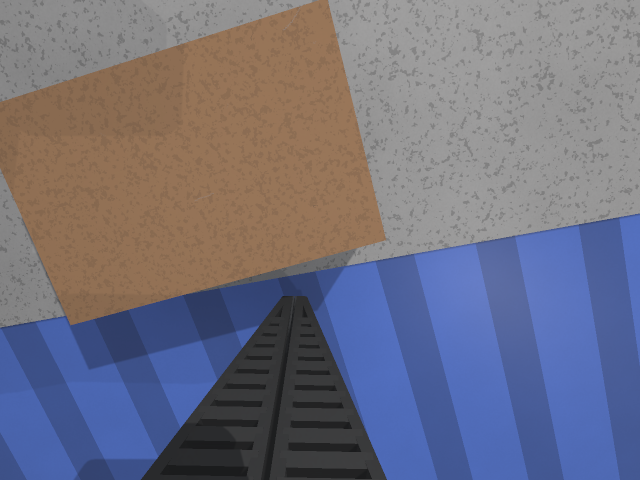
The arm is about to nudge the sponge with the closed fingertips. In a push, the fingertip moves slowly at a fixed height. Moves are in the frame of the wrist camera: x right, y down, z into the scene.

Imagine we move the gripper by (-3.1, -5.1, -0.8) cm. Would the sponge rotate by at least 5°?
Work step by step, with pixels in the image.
The push goes from (295, 311) to (208, 179).
In the image, it goes mostly up.
The center of mass is at (206, 179). Projected to the push's height, it's at (211, 180).
The push's line passes through the center of mass.
Pushing up, through the center of mass, slides it with almost no turn.
Answer: No
